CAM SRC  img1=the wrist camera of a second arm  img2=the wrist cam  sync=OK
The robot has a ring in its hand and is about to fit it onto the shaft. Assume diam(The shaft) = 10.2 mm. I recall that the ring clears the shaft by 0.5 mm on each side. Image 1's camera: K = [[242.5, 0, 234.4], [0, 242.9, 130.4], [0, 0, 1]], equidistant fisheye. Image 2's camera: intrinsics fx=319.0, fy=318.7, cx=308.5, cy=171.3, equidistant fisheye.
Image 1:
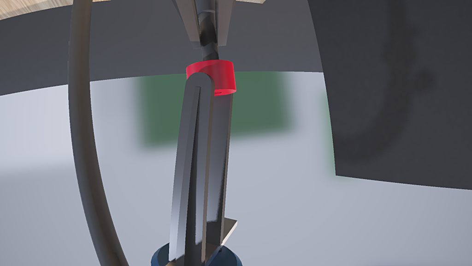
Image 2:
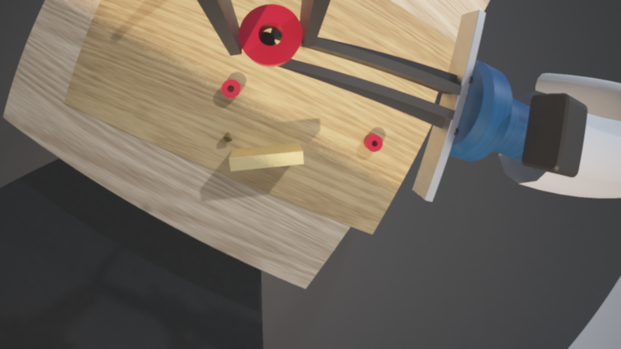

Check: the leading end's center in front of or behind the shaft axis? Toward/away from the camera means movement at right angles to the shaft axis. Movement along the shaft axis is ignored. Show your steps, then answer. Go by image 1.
Leading end at x=209, y=66, shaft at x=211, y=61
Gap along the axis ≈ 3.6 mm
Pushed straight on, it lands at x=209, y=60
Its miss has a component of 1.3 px toward the viewer
Scale that way ≈ 0.46 px/mm
Offset = 1.3 / 0.46 = 2.8 mm
=> in front
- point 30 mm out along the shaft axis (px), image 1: x=216, y=109
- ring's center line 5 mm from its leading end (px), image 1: x=210, y=74
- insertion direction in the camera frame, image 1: [-0.12, -0.99, -0.01]
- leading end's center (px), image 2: x=271, y=39
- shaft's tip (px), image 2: x=265, y=41
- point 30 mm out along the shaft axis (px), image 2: x=264, y=31
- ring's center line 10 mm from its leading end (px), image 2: x=270, y=36
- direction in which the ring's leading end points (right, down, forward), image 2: [-0.10, -0.27, 0.96]
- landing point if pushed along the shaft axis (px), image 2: x=271, y=40

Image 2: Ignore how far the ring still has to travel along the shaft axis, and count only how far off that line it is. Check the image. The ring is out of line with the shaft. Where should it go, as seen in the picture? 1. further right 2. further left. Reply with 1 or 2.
2

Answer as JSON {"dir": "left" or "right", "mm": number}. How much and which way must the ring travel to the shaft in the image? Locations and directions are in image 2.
{"dir": "left", "mm": 3.0}
